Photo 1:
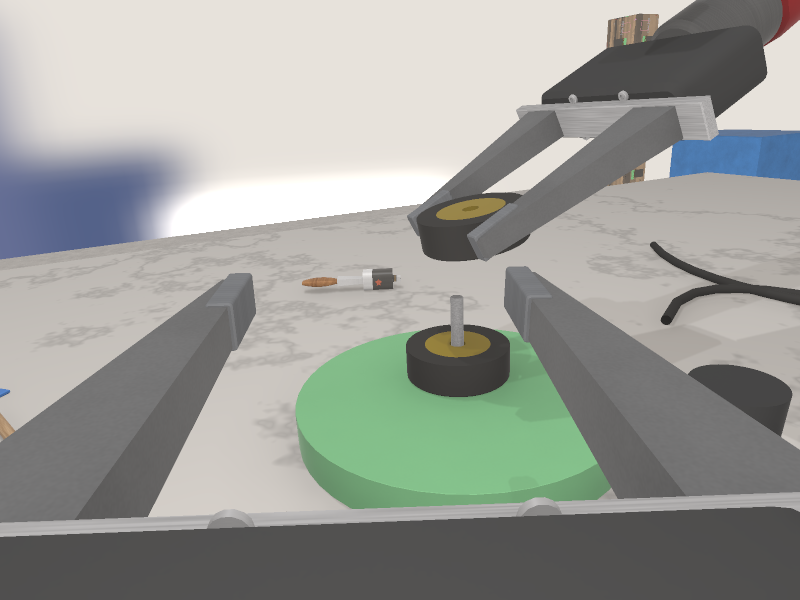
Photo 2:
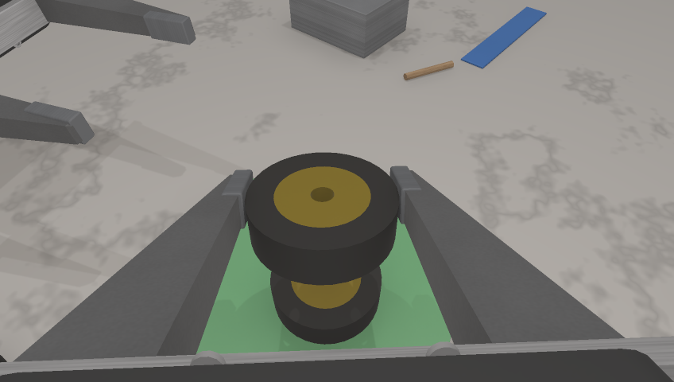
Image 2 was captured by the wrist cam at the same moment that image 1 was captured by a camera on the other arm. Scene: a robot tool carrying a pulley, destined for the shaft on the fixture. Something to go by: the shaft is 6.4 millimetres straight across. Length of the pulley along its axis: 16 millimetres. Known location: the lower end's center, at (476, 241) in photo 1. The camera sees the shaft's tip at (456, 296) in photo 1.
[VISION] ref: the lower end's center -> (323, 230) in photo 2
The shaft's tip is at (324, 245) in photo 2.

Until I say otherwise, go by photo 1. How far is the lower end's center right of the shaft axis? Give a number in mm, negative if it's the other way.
10
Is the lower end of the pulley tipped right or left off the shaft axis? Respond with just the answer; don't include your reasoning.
right
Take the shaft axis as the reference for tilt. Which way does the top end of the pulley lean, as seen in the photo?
Left
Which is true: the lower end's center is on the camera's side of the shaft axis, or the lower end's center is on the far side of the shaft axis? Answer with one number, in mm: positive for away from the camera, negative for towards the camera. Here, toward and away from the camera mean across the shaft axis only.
6
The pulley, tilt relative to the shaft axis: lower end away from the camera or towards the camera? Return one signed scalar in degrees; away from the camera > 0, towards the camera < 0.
4.5
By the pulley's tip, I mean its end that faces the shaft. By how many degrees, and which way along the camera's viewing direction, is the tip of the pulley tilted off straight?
4.5° away from the camera
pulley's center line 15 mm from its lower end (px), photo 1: (471, 211)
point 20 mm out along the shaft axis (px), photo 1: (455, 256)
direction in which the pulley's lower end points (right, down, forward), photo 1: [0.21, 0.90, 0.38]
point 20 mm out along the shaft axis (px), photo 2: (323, 215)
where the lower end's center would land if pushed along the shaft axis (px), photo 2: (325, 268)
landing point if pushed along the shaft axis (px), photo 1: (476, 292)
